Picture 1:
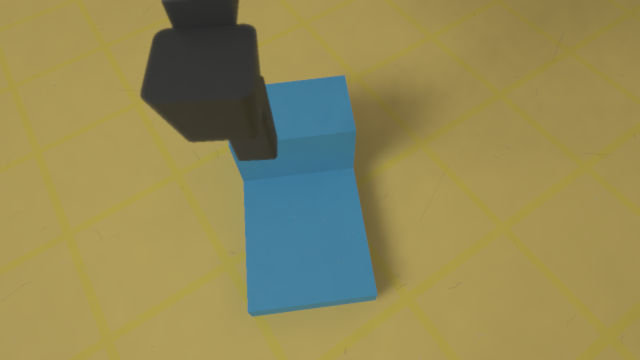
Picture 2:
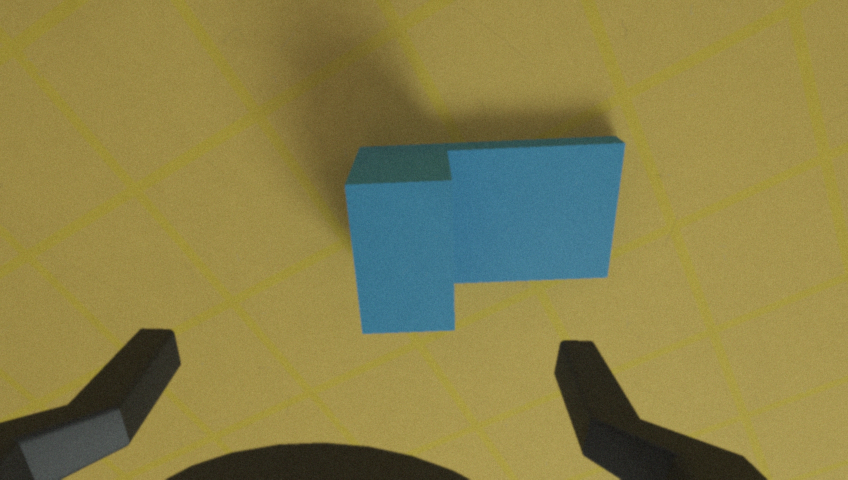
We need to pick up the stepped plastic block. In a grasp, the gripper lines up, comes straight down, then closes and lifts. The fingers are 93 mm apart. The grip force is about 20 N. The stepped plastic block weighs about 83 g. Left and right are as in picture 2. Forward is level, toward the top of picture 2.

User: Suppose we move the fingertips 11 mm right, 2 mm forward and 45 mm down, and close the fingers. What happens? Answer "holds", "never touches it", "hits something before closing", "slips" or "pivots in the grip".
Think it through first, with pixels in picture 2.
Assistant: Open fingertips: (271, 255) and (557, 264)
Their height above the table: 30 mm
Way in: clear.
The fingers overlap it by 9 mm from their tips.
Width at the pads: 30 mm
Once gripped, the pads press on it about 5° from head-on.
Weight: about 83 g
Center of mass: (447, 227), 15 mm horizontally from the middle of where it's gripped
The pads can hold that.
Answer: holds

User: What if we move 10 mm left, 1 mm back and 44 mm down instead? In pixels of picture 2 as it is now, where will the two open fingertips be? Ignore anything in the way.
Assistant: (207, 265) and (493, 274)

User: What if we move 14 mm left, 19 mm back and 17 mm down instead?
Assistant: (169, 364) and (488, 372)
